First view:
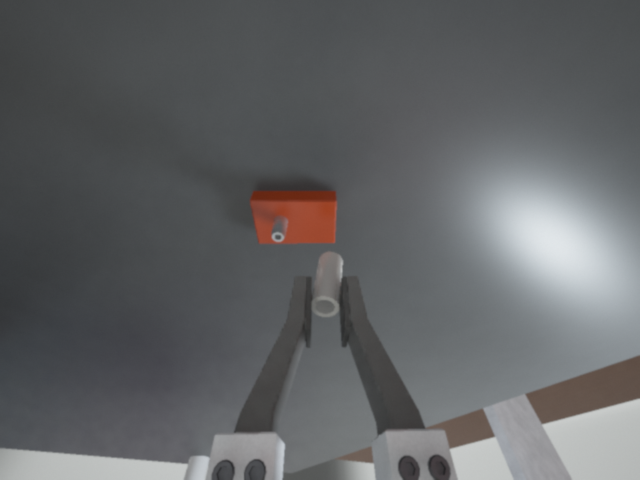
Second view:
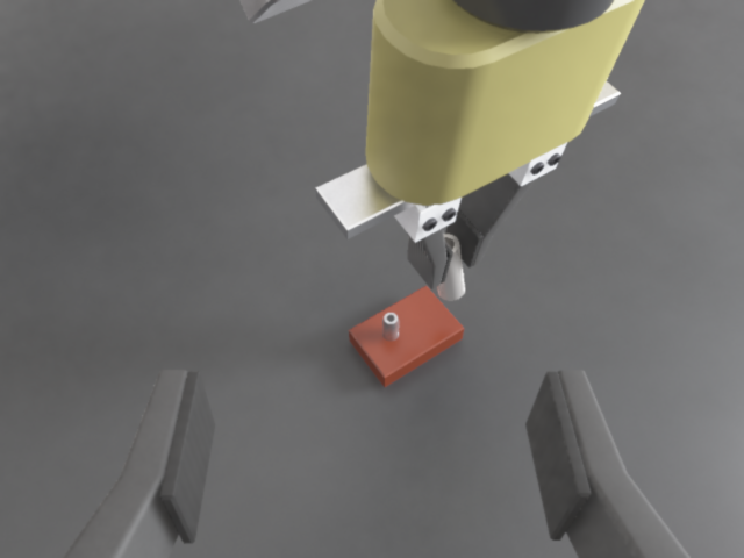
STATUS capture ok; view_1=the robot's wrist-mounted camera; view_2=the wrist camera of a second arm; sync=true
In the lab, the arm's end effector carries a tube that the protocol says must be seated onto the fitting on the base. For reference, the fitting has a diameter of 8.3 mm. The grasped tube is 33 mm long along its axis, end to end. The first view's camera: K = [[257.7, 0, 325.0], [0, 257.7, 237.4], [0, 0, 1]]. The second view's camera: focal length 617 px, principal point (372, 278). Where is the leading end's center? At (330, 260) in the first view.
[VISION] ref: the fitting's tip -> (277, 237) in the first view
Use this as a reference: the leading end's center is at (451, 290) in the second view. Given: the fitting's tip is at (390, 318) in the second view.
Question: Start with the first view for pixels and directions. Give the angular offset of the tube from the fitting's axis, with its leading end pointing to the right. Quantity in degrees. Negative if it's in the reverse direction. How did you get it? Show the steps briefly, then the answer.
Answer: Leading end at (330, 260)
30 mm back along its center line: (325, 301)
If it were straight, that would be at (333, 307)
The difference has a component of 8.7 px to the left
At about 2.21 px/mm, that's 8.7 / 2.21 = 3.9 mm
Its back end leans asin(3.9 / 30) = 7° that way, so its leading end points to the right
Answer: 7
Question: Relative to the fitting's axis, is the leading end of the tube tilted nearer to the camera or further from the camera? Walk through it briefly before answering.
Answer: If it were straight, the tube would be seen about 45° from end-on
It's seen about 37° from end-on
Its back end leans 45 - 37 = 8° nearer to the camera, so its leading end points further from the camera
Answer: further
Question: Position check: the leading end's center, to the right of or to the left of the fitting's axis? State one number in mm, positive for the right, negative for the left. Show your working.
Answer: Leading end at (330, 260), fitting at (277, 237)
Gap along the axis ≈ 10.0 mm
Pushed straight on, it lands at (330, 248)
Its miss has a component of 52.8 px to the right
Scale that way ≈ 1.79 px/mm
Offset = 52.8 / 1.79 = 29.5 mm
Answer: 29.5
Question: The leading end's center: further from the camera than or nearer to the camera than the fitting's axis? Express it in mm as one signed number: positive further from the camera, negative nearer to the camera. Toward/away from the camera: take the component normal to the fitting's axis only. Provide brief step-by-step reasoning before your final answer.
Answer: The first view: leading end at (330, 260), fitting at (277, 237)
The second view: leading end at (451, 290), fitting at (390, 318)
Let g be the gap along the axis, d the offset away from the first view's camera, and s the offset to the right in the first view
s ≈ 29.5 mm
In the first view it looks 7.6 mm out along the axis: 0.65 g + 0.75 d - 0.12 s = 7.6
In the second view it looks 13.7 mm out along the axis: 0.53 g - 0.73 d + 0.44 s = 13.7
Solving: g = 9.9 mm, d = 6.2 mm
Answer: 6.2
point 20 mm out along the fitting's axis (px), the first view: (273, 263)
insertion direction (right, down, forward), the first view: [-0.02, -0.64, 0.77]
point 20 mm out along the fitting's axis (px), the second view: (391, 294)
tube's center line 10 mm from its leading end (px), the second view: (449, 277)
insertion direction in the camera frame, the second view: [0.01, 0.58, 0.81]
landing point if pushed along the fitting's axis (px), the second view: (449, 302)
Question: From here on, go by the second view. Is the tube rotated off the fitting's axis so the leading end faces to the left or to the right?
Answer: right
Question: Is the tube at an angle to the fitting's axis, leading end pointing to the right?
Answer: yes
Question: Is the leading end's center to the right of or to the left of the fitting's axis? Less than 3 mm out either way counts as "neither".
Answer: right
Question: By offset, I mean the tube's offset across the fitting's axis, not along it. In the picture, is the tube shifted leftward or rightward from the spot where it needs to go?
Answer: It's shifted rightward.
